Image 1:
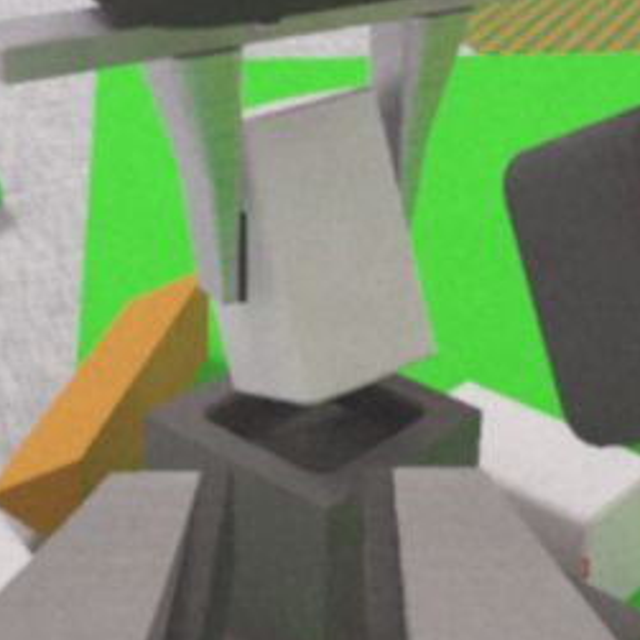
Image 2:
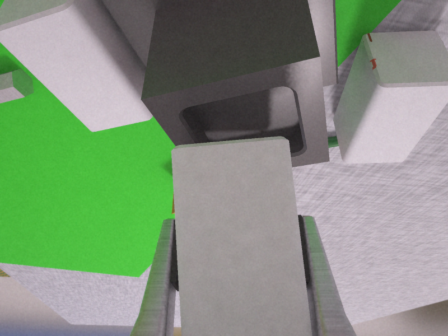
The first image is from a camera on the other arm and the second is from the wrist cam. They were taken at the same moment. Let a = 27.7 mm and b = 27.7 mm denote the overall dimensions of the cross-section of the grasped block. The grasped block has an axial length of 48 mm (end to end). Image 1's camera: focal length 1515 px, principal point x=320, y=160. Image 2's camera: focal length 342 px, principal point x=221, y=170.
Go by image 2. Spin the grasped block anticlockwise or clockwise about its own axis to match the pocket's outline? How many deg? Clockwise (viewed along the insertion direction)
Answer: Anticlockwise, 15°
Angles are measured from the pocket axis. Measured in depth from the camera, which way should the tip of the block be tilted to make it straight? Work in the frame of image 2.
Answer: Away from the camera
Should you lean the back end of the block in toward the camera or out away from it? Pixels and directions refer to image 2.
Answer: toward
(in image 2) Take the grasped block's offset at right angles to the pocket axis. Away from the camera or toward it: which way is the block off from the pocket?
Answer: away
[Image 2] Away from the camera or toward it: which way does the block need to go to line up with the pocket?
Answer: toward
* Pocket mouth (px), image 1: x=314, y=411
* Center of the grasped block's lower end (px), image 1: x=334, y=374
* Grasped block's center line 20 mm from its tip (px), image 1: x=308, y=264
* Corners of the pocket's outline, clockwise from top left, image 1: x=199, y=413, x=308, y=356, x=429, y=410, x=322, y=475
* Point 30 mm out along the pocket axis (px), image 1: x=318, y=254
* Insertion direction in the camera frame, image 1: [-0.02, 0.93, 0.36]
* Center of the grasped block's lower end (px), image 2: x=230, y=153
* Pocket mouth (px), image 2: x=247, y=134
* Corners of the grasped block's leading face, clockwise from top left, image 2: x=173, y=145, x=285, y=135, x=272, y=159, x=188, y=166
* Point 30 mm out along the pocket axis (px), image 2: x=252, y=239
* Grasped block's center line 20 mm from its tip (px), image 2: x=236, y=229
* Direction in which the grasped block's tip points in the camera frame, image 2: [-0.08, -0.98, 0.18]
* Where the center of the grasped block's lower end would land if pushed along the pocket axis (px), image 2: x=229, y=137
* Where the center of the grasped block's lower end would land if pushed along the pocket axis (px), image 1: x=334, y=402
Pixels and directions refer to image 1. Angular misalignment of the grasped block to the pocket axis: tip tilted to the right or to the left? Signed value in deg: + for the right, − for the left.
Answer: 15
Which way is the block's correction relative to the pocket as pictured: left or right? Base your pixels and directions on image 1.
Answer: Left
